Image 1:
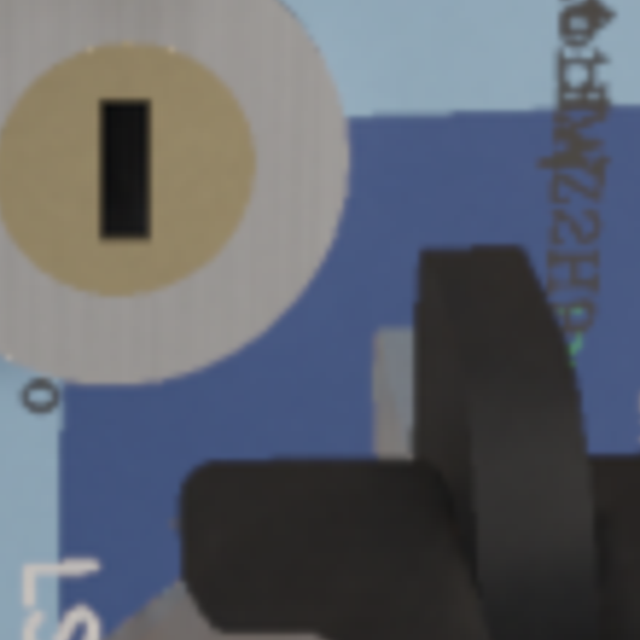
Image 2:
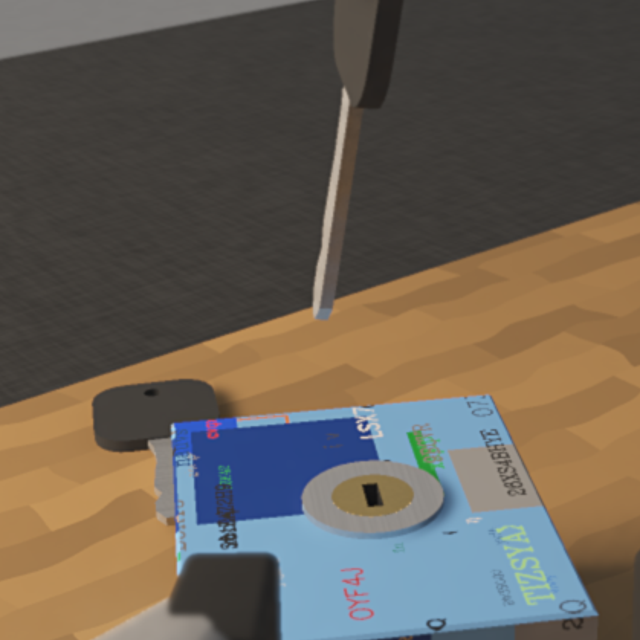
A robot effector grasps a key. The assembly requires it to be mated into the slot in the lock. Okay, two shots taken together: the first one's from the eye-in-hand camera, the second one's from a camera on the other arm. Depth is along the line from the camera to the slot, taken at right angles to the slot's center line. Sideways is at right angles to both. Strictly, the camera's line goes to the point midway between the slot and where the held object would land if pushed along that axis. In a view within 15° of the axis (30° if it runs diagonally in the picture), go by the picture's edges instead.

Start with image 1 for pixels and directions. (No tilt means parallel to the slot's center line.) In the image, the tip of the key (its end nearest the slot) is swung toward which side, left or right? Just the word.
right

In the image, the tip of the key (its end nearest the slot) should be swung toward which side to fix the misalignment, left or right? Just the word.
left

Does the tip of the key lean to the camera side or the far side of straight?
It leans to the far side, by 11°.

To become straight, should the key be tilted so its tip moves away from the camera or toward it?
It should be tilted so its tip moves toward the camera.

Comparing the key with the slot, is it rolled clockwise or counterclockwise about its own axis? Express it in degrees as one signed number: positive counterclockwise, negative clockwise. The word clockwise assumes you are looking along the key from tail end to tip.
1

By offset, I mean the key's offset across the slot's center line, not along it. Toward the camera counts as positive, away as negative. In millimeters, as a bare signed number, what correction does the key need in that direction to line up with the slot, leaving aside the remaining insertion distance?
3.4

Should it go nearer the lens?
Yes
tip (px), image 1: (397, 389)
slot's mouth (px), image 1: (124, 170)
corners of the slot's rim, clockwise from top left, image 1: (99, 99), (151, 98), (149, 239), (98, 241)
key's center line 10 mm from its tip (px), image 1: (412, 451)
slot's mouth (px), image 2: (372, 495)
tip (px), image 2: (320, 316)
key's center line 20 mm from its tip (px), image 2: (339, 182)
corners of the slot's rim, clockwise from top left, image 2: (361, 484), (377, 483), (384, 506), (367, 507)
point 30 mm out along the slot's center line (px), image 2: (366, 309)
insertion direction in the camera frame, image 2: [0.03, 0.87, 0.50]
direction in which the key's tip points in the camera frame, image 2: [-0.14, 0.80, 0.58]
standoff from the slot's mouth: 29.4 mm
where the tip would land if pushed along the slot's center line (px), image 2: (329, 498)
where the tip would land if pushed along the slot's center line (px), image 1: (261, 171)

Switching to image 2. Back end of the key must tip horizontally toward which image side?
Left
